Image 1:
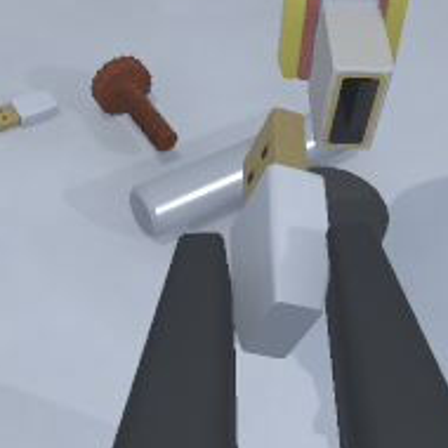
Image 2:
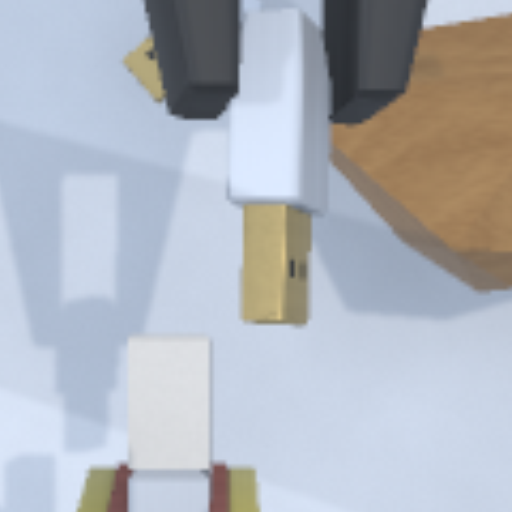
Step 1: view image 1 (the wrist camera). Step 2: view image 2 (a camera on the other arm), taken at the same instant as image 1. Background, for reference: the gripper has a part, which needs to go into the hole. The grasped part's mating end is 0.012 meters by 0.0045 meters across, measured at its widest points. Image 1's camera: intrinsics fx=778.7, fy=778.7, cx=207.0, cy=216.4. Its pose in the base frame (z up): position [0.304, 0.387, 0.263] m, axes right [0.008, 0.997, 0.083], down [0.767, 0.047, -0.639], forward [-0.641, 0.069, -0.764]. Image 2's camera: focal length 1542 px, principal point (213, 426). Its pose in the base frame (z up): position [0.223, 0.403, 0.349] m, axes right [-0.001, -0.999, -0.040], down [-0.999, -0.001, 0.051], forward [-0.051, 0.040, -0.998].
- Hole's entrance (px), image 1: (352, 112)
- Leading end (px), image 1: (271, 139)
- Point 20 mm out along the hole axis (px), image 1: (372, 227)
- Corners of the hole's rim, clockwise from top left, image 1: (342, 77), (380, 78), (361, 144), (327, 143)
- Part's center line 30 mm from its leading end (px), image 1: (280, 321)
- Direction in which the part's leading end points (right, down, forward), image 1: [0.02, -0.77, 0.64]
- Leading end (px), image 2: (275, 323)
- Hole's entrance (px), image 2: (170, 338)
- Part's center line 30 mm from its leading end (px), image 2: (284, 35)
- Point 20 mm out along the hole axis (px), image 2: (170, 142)
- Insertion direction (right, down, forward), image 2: [0.00, 1.00, 0.02]
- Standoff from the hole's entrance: 1.6 mm
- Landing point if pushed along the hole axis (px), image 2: (275, 339)
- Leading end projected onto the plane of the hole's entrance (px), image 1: (271, 130)

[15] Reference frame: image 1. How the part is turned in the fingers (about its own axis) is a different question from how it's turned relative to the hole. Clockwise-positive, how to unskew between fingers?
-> -25°

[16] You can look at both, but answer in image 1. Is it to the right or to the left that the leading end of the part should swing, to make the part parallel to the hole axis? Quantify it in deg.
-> Left, 1°

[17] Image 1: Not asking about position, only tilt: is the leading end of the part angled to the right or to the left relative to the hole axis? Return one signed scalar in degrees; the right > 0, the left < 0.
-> 1

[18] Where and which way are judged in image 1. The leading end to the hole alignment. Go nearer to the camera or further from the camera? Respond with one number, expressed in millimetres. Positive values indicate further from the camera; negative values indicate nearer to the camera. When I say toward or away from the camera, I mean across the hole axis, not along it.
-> -1.4

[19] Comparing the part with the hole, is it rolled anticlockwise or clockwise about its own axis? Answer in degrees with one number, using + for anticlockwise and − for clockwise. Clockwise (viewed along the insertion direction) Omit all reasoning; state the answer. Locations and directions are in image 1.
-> -16

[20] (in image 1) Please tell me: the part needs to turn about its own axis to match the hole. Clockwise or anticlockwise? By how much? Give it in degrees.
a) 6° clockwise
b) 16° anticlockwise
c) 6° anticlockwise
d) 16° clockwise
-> b
